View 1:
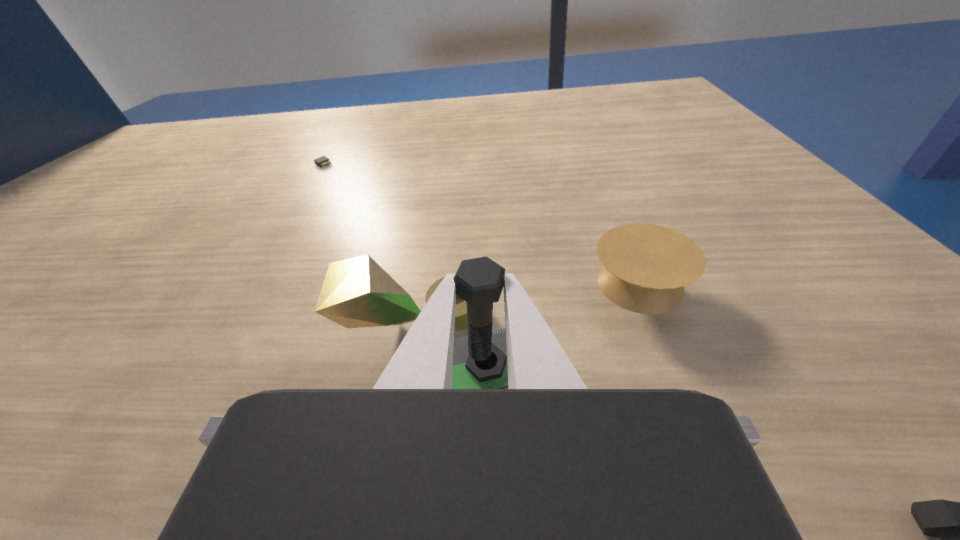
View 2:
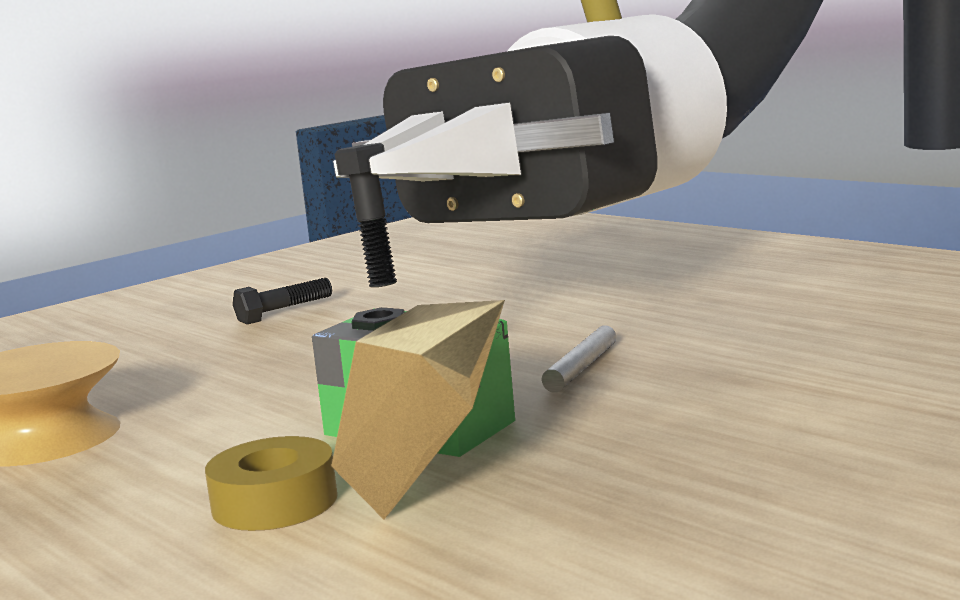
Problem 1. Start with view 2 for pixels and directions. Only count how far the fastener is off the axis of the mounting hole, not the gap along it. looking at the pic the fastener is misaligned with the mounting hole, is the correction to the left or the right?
to the left
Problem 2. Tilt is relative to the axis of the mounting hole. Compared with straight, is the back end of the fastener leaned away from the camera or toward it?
Away from the camera
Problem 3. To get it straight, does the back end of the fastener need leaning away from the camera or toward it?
Toward the camera
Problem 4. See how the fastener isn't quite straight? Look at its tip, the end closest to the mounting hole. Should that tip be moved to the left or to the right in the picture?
Left
